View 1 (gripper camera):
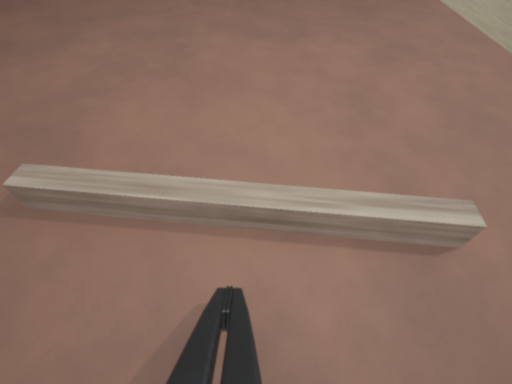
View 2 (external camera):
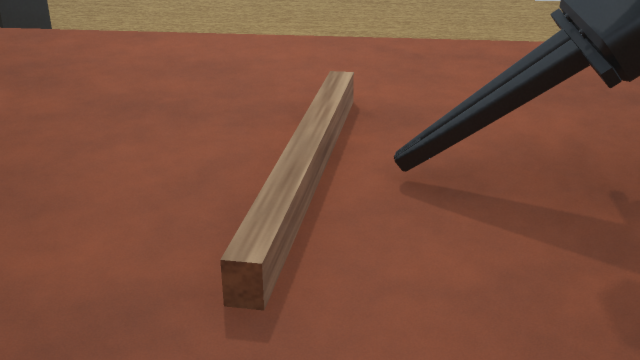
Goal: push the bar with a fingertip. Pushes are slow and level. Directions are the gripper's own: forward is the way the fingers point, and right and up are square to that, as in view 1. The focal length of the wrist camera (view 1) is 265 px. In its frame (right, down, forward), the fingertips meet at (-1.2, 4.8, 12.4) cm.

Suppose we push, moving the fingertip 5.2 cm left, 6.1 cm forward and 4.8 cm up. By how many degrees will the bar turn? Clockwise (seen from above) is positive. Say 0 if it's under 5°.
12

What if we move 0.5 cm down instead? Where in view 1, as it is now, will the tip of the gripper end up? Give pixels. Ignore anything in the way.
(229, 304)
